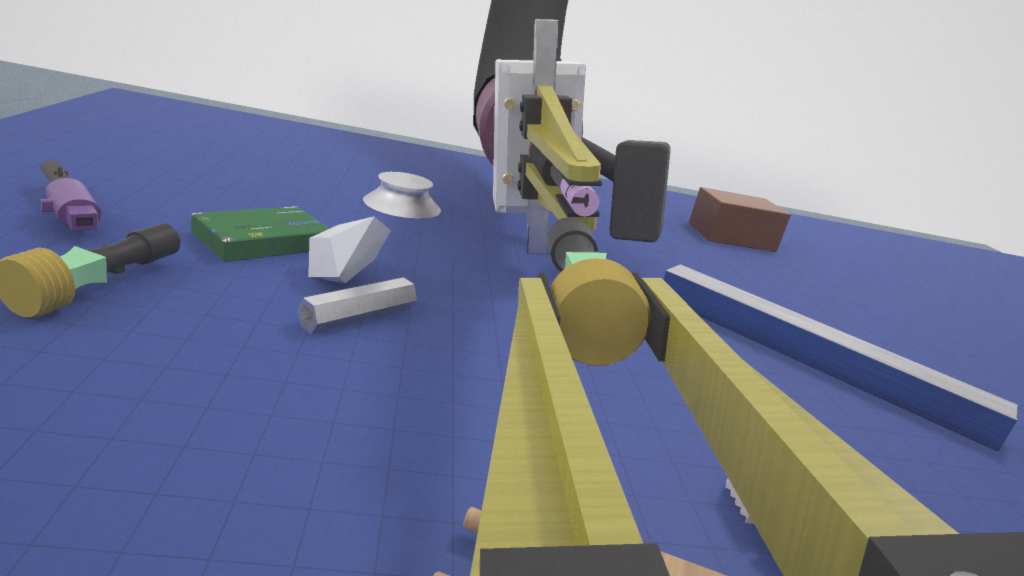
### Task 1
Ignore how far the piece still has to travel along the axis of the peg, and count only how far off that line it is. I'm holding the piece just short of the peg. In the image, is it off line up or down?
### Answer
down

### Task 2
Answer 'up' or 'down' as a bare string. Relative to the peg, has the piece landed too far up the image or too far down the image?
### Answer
down

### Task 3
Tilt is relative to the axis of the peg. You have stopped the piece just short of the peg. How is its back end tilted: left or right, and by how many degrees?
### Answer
Left, 3°

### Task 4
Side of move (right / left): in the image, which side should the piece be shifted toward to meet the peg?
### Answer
Right

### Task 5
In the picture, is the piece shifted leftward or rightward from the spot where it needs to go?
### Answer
It's shifted leftward.

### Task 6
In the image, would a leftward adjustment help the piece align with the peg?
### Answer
No
